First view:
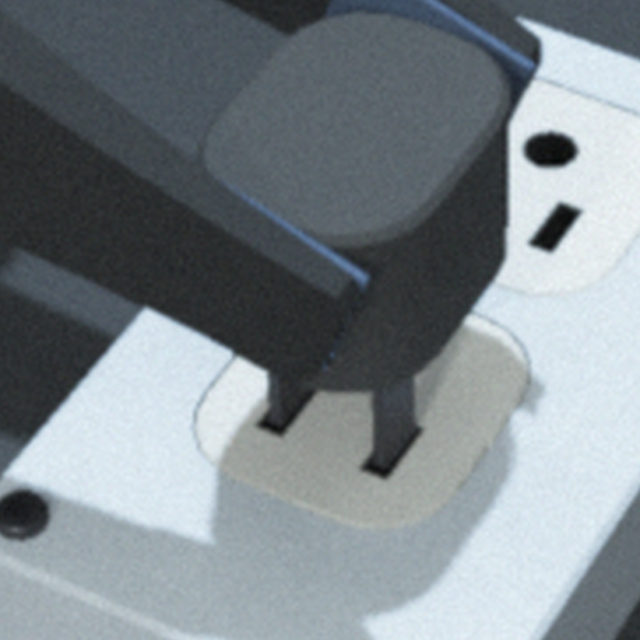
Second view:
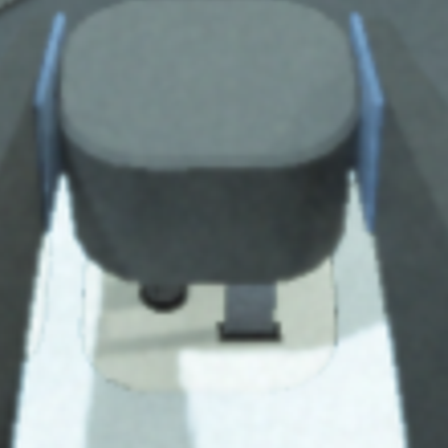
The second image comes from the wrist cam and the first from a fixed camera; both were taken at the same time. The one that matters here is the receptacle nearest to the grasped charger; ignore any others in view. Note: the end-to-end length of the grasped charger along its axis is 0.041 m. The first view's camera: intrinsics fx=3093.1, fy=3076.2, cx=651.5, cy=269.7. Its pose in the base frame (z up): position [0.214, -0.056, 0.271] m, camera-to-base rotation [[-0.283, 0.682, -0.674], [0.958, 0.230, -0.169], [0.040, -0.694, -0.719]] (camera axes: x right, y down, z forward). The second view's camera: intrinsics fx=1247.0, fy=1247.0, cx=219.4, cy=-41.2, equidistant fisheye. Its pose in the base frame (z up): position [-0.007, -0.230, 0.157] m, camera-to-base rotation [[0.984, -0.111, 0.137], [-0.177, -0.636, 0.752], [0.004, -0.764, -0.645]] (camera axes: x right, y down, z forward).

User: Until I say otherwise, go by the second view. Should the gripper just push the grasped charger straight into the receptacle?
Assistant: Yes. It's lined up and straight, so guide it straight in.
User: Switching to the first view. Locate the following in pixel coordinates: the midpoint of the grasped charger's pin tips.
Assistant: (367, 395)
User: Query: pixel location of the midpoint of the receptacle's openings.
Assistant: (363, 395)
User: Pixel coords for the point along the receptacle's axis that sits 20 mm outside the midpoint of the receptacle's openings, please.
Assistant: (358, 267)
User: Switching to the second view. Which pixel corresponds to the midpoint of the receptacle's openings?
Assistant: (208, 292)
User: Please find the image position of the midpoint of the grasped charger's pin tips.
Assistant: (208, 289)
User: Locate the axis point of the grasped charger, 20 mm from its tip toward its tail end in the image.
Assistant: (208, 194)
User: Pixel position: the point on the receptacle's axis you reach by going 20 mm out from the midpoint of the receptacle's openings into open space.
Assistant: (208, 197)
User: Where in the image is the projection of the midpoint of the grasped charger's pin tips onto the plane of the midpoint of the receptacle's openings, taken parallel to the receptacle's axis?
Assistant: (208, 289)
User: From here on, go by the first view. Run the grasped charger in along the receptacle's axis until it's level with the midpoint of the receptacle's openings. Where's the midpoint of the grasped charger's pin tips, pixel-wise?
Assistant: (367, 397)
